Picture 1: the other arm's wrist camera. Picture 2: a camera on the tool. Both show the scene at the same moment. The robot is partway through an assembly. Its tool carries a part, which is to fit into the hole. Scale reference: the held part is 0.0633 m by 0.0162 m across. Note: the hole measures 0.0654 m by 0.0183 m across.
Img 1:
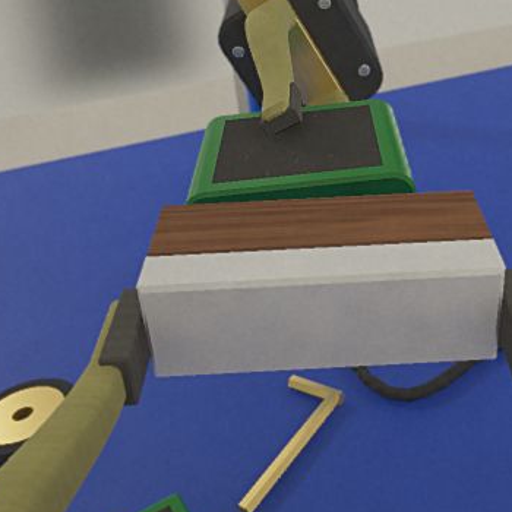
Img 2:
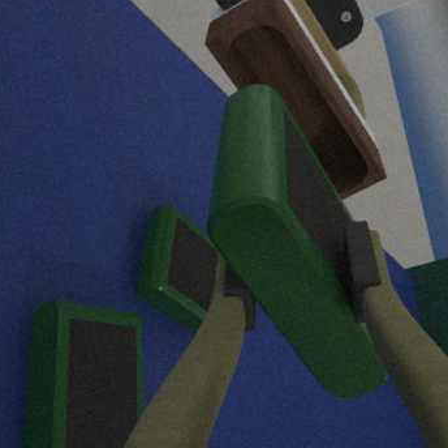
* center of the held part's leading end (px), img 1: (300, 209)
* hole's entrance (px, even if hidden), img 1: (319, 239)
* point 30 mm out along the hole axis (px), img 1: (316, 174)
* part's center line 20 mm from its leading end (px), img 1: (300, 172)
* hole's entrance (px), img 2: (301, 116)
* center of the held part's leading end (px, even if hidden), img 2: (296, 175)
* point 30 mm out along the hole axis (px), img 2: (307, 171)
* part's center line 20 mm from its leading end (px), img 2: (299, 221)
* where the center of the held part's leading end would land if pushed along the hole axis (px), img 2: (293, 135)
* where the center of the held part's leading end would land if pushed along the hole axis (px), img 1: (301, 260)
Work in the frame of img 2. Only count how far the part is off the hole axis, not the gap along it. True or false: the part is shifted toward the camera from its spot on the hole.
False
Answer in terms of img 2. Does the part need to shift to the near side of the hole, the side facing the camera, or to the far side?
near
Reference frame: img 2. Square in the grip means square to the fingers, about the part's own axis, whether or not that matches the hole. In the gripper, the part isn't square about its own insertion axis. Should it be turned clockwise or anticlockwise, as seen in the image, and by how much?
clockwise, 24°
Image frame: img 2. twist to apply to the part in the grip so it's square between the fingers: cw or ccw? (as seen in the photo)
cw
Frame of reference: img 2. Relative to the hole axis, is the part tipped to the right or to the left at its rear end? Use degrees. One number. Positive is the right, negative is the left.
0
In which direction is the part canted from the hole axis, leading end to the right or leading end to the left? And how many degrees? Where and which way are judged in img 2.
0°
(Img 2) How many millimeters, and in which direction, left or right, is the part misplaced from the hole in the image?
3.2 mm, left
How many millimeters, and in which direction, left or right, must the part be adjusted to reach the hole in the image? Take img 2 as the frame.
3.2 mm, right
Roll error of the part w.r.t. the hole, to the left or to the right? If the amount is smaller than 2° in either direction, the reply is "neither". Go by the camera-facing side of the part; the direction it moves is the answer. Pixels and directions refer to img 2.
right
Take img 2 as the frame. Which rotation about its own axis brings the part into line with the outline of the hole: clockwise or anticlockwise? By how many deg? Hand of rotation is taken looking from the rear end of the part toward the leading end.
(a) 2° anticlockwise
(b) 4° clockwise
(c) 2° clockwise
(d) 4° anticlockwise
d
